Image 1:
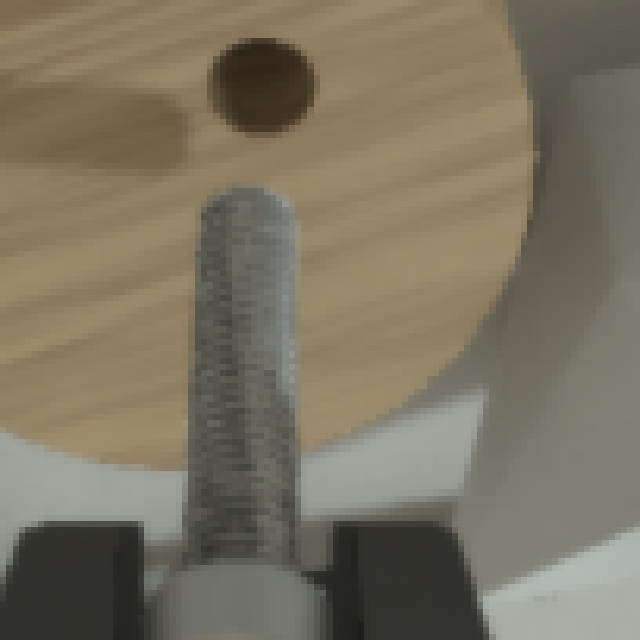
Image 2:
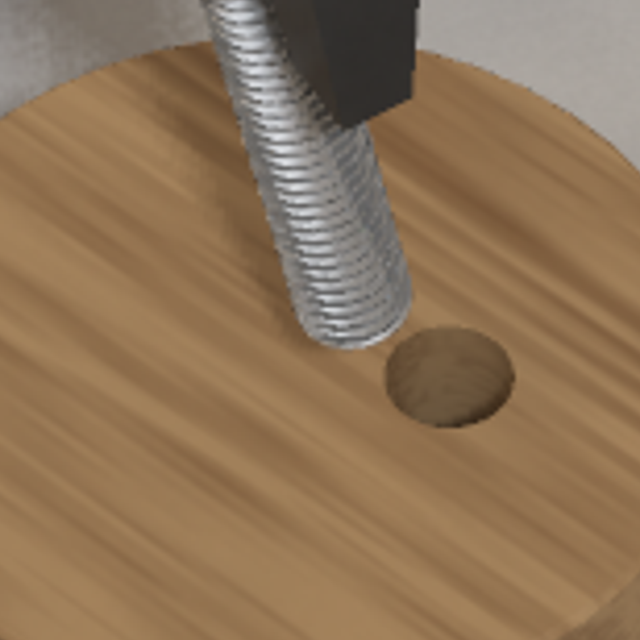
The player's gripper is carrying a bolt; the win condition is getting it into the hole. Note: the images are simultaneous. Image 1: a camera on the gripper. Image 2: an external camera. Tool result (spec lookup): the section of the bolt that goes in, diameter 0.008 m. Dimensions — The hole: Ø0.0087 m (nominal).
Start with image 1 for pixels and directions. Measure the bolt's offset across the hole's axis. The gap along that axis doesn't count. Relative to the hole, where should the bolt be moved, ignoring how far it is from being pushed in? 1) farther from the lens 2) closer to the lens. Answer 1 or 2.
2

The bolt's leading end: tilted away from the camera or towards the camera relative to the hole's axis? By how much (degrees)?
10.1° towards

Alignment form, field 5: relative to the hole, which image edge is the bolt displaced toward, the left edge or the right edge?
Left edge

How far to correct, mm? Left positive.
-1.3 mm

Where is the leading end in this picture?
(247, 221)

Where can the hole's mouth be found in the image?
(261, 87)

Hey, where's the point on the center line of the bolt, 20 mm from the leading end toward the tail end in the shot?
(243, 405)

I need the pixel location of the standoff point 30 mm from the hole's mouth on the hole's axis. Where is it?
(267, 288)

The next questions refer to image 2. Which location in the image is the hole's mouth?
(449, 376)

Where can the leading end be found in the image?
(355, 303)

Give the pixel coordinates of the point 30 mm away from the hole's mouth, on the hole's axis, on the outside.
(451, 73)

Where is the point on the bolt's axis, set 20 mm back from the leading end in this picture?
(301, 117)

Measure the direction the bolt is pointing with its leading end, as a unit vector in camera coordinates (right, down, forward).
[0.16, 0.64, 0.75]

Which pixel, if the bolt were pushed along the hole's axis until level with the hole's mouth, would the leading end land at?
(356, 401)

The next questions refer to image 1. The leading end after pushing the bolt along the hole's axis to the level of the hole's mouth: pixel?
(246, 158)

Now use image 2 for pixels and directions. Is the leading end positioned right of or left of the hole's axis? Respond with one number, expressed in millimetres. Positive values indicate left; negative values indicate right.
6.1
